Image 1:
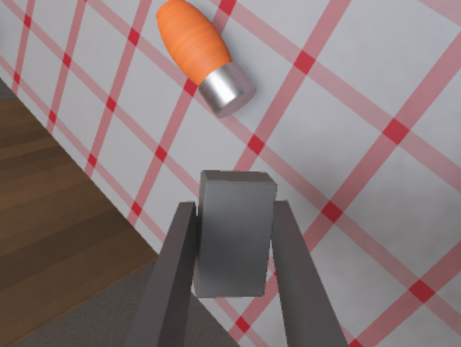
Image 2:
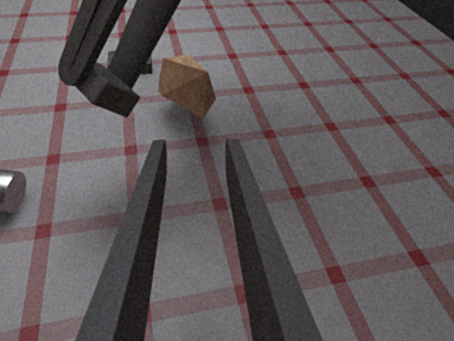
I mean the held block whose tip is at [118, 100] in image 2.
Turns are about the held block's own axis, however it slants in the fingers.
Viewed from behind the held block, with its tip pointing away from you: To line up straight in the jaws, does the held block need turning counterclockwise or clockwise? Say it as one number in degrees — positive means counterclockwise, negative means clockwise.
-11
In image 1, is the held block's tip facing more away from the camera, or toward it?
Away
